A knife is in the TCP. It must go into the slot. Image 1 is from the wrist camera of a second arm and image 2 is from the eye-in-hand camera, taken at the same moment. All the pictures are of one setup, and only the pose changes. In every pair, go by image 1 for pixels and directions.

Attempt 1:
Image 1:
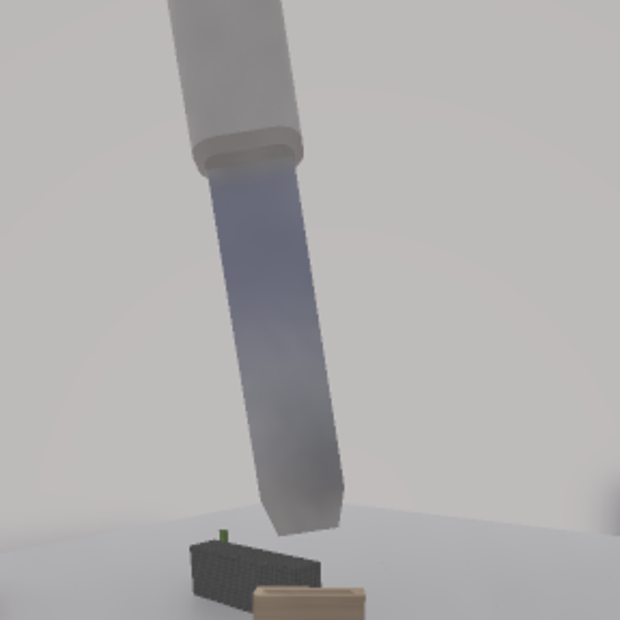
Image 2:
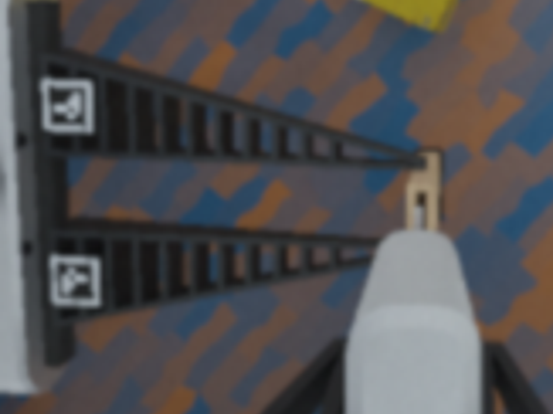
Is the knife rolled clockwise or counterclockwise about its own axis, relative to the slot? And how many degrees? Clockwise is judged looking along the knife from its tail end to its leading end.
0°
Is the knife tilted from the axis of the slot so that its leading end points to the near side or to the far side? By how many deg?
Near side, 3°
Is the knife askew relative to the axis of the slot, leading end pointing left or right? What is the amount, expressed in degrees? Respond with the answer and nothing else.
Right, 9°

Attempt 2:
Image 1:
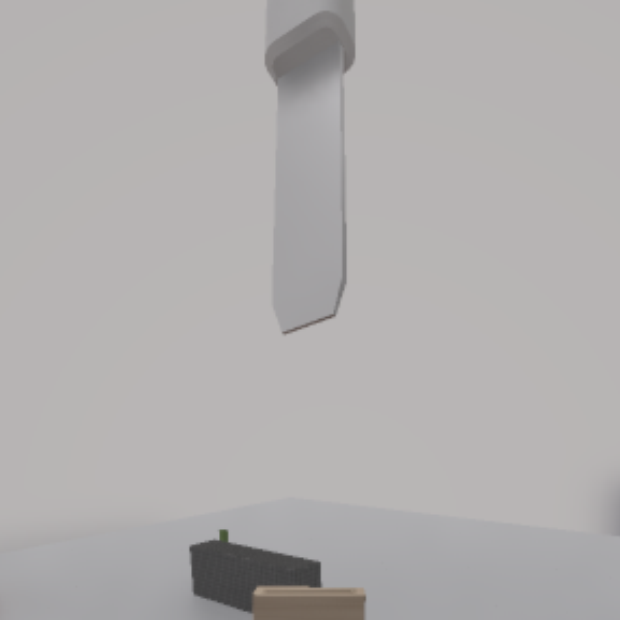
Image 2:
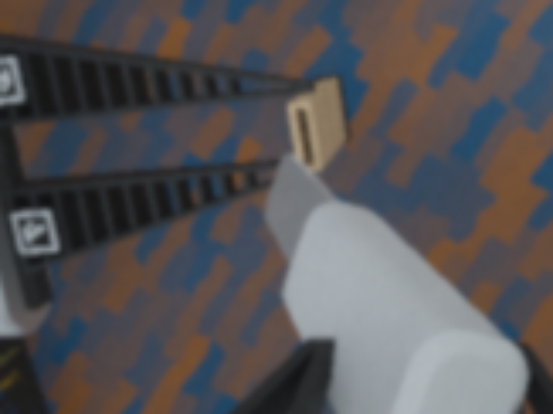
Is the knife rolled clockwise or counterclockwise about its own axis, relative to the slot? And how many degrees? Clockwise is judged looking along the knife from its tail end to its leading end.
Clockwise, 29°
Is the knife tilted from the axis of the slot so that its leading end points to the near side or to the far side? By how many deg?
Near side, 22°
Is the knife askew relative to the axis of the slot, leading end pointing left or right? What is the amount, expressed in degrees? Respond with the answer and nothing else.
0°

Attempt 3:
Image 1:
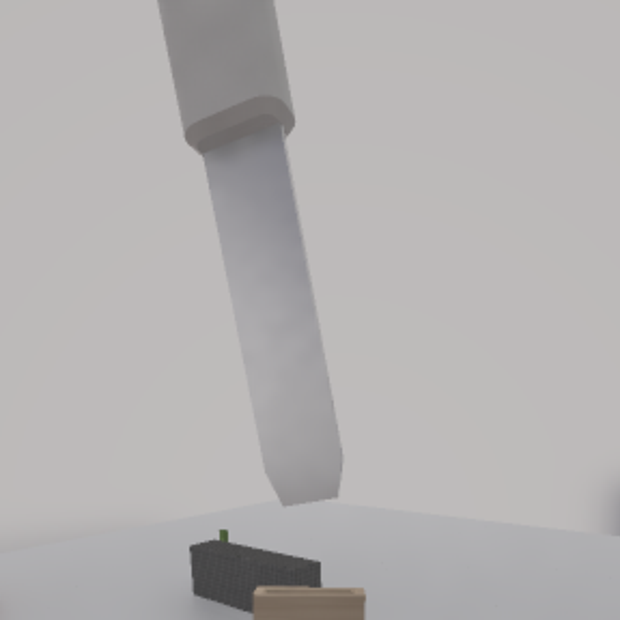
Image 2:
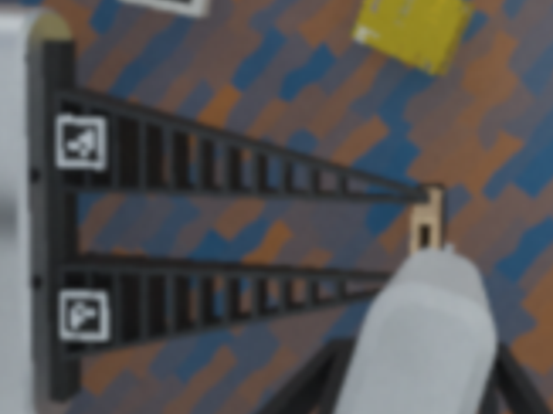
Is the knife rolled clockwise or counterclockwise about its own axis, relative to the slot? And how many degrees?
Clockwise, 17°
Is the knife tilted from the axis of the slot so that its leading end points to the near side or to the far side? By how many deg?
Near side, 1°
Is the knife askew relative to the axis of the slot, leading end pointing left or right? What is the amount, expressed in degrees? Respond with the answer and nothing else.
Right, 11°

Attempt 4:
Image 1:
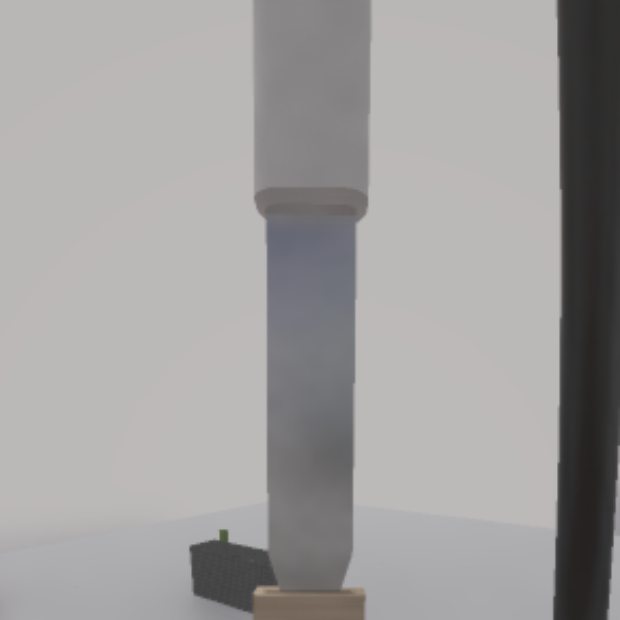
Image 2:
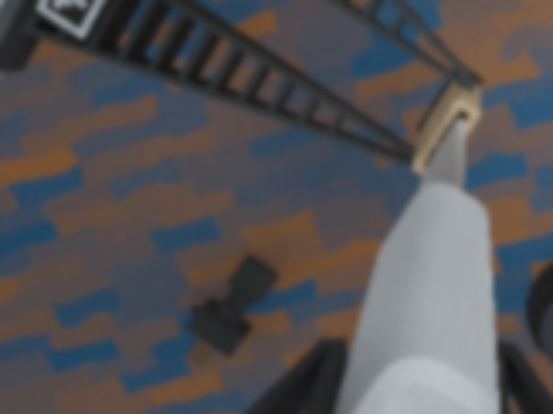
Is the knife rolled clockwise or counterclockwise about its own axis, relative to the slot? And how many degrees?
0°
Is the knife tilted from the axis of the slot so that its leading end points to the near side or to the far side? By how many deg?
0°
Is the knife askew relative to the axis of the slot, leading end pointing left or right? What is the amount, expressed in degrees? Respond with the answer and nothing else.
0°
